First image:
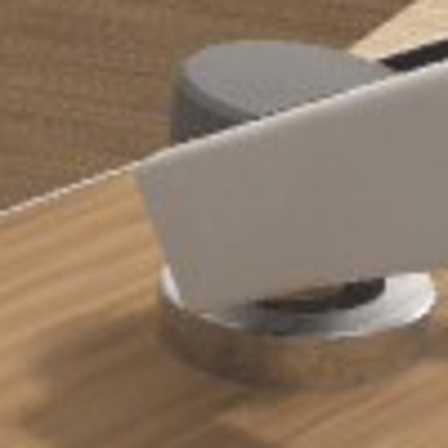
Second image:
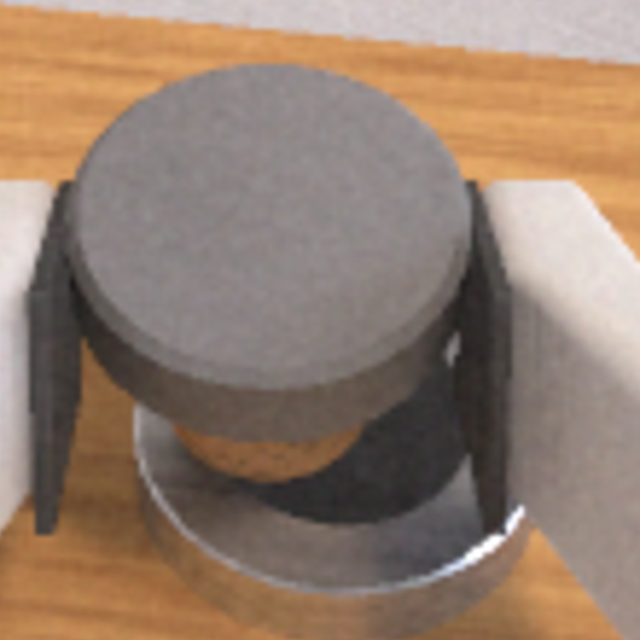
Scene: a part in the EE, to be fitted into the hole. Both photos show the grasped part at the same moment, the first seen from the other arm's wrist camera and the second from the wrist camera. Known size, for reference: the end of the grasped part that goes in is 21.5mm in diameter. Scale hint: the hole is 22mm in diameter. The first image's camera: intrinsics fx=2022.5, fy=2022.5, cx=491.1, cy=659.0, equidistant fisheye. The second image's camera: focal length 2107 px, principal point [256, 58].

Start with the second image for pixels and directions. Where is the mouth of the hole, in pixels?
[340, 414]
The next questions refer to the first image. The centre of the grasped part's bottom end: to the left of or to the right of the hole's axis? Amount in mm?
Left, 3.0 mm
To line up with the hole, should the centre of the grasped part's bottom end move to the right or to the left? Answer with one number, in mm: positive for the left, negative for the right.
-3.0
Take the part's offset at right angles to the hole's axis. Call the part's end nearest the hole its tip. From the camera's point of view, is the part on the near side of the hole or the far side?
The near side.
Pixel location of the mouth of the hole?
[297, 278]
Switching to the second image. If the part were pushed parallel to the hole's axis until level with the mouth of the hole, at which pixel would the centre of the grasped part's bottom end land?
[267, 412]
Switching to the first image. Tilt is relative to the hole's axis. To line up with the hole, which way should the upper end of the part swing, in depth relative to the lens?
Away from the lens
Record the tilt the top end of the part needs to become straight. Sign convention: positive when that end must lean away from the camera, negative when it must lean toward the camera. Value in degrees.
3°
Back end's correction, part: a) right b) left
b
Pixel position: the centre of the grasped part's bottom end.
[273, 268]
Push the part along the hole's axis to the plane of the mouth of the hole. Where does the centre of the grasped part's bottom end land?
[272, 292]
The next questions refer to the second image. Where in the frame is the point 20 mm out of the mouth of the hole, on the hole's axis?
[347, 250]
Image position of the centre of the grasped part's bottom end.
[267, 388]
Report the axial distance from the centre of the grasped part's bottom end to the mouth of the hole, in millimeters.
3.1 mm
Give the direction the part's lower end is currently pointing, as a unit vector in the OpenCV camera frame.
[0.00, 0.67, 0.75]
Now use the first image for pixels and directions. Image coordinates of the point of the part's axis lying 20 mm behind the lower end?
[300, 115]
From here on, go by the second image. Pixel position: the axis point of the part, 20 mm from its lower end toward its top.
[268, 241]
